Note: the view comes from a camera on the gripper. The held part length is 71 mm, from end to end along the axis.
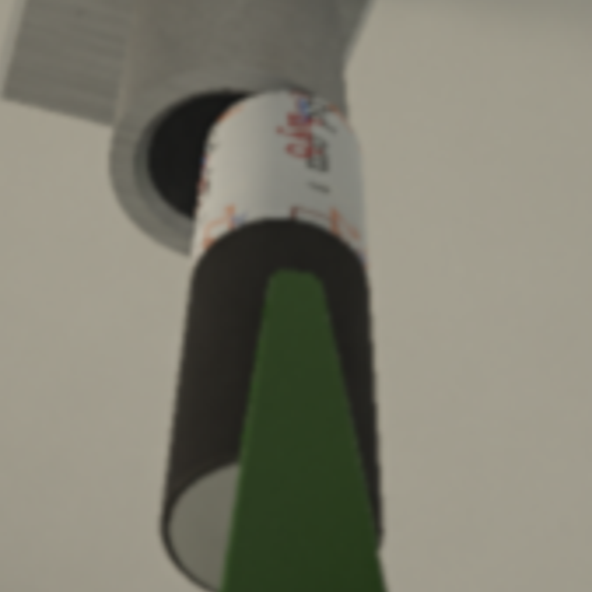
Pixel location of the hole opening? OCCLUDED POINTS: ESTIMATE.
(230, 170)

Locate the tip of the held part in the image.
(284, 159)

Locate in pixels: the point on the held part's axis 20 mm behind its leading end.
(281, 240)

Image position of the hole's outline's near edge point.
(230, 99)

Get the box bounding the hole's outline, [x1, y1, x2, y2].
[146, 99, 314, 235]

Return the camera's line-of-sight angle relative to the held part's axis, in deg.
30°

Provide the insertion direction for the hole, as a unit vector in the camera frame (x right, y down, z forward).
[0.00, -0.71, 0.70]

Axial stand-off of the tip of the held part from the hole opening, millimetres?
1.2 mm

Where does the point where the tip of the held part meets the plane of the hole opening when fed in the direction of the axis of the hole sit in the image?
(284, 155)

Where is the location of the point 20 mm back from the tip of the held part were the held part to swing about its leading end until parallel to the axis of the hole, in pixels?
(284, 254)

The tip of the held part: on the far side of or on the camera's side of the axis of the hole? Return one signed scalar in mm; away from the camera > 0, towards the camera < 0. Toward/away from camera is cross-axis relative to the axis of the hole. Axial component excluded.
-2.7

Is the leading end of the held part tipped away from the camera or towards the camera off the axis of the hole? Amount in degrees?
Away, 6°

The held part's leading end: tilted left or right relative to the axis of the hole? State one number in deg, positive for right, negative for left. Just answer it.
1
